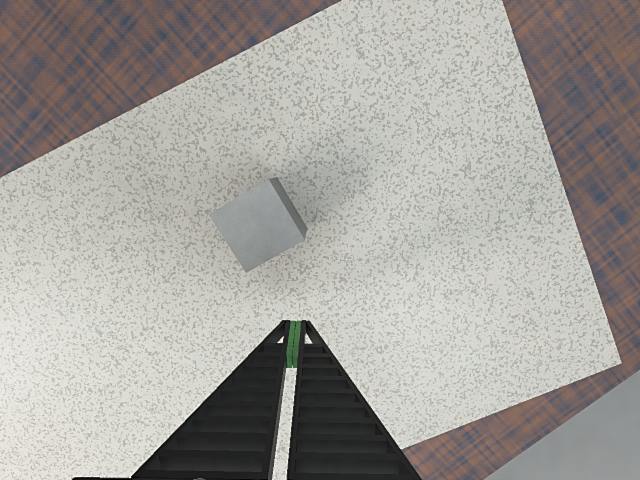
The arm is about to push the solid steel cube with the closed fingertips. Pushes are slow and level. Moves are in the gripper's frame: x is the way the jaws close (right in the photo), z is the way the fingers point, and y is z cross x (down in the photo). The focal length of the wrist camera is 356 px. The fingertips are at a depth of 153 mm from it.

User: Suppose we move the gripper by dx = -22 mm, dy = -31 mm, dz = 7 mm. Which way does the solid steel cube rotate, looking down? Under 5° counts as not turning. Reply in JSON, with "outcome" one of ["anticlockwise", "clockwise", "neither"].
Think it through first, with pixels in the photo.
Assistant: The push goes from [296, 325] to [243, 252].
In the photo, it goes mostly up.
The center of mass is at [262, 222].
The push's line passes left of the center of mass.
Pushing up, left of the center of mass, turns it clockwise.
Answer: {"outcome": "clockwise"}

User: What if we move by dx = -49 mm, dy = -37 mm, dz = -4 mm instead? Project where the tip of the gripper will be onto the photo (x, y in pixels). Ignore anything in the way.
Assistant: [164, 250]
